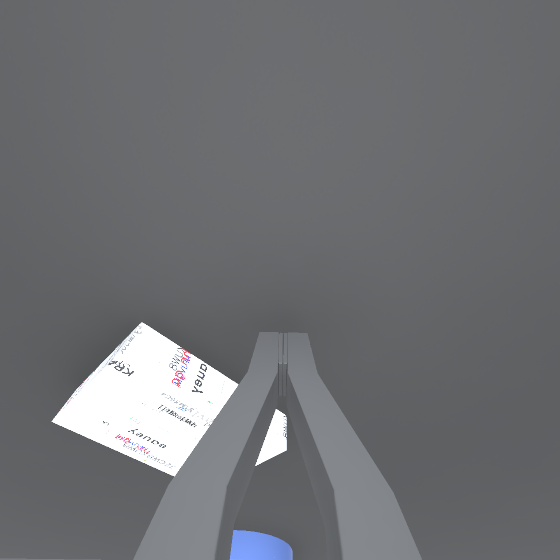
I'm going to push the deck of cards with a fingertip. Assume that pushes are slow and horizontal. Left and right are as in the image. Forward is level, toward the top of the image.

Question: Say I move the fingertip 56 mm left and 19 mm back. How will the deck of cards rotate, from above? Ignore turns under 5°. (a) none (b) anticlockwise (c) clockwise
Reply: b

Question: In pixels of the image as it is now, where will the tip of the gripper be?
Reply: (147, 379)

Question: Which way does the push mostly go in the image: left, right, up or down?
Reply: left

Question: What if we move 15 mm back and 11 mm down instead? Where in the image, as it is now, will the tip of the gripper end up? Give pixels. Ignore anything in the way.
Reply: (283, 356)

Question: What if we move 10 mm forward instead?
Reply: (283, 329)
